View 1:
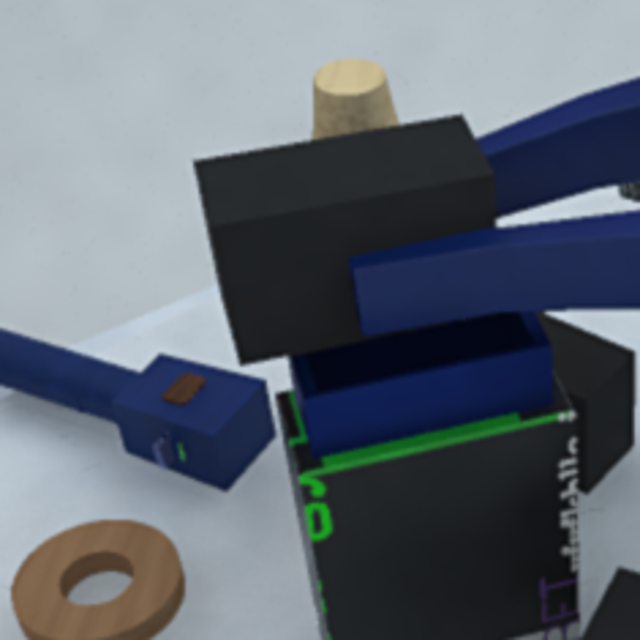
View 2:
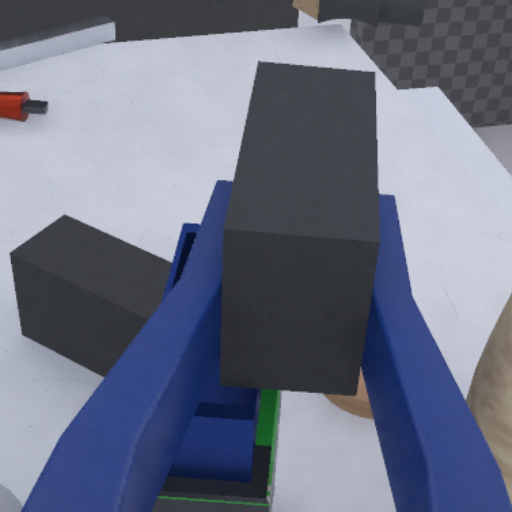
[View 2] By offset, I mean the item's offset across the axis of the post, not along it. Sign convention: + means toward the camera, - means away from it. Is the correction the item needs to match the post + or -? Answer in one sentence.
The correction is +.
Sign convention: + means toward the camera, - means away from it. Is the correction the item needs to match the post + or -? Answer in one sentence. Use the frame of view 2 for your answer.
The correction is +.
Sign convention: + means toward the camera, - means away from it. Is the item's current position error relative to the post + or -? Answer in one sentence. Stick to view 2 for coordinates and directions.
The error is -.
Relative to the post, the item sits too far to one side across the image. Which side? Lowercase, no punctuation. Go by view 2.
right
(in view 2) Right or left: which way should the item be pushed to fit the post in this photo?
It should be pushed to the left.
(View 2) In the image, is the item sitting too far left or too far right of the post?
Right
